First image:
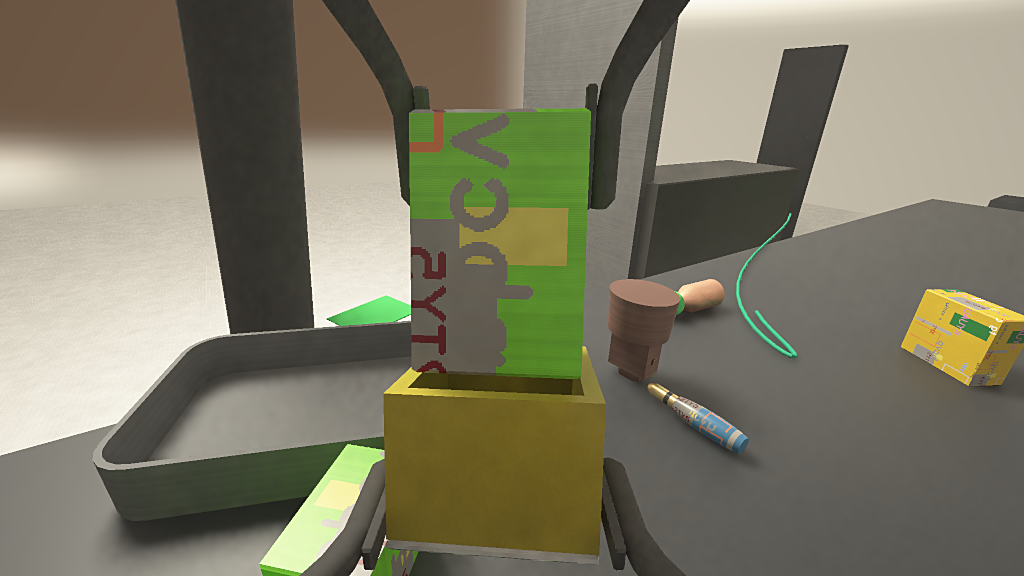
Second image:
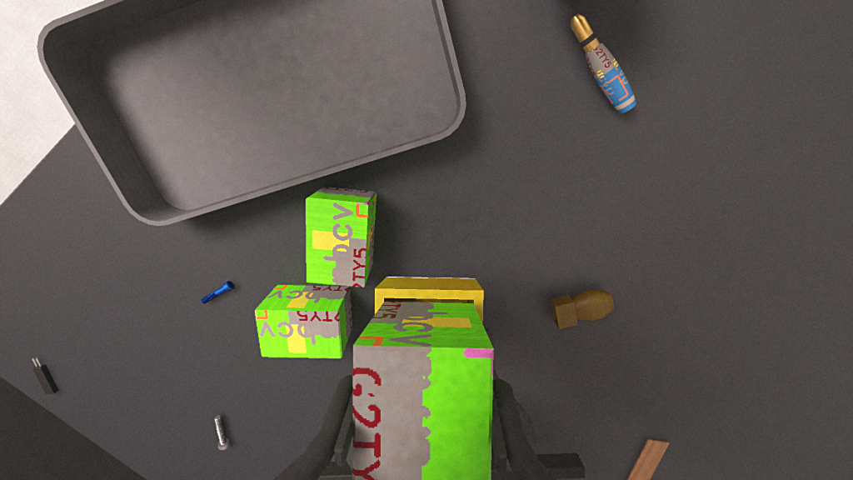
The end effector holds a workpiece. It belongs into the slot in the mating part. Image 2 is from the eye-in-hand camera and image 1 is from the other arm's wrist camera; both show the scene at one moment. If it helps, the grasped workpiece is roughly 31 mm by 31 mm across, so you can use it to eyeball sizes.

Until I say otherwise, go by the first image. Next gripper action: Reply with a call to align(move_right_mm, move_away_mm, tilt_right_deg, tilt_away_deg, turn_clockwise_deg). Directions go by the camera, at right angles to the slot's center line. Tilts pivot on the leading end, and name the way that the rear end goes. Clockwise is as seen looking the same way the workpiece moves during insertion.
align(0.0, 0.0, 0, 0, 0)
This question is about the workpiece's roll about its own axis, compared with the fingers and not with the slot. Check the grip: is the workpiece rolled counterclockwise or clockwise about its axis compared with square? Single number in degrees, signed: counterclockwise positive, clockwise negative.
0
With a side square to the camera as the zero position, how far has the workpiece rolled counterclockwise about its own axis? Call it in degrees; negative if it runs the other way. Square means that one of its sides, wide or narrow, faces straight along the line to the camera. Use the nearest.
-6
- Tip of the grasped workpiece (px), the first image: (503, 354)
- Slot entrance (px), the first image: (503, 365)
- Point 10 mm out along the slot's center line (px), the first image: (504, 320)
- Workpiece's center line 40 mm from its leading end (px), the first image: (506, 165)
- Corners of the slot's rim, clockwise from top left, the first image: (448, 344), (573, 349), (584, 395), (407, 387)
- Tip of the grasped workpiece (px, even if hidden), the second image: (428, 345)
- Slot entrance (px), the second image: (428, 343)
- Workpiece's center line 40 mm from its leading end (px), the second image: (423, 401)
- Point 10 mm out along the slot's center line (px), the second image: (427, 353)
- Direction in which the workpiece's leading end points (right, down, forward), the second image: [0.03, -0.04, 1.00]
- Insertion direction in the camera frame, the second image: [0.03, -0.04, 1.00]
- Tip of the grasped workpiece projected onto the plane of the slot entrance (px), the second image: (428, 343)
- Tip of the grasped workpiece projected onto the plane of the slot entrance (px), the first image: (503, 365)
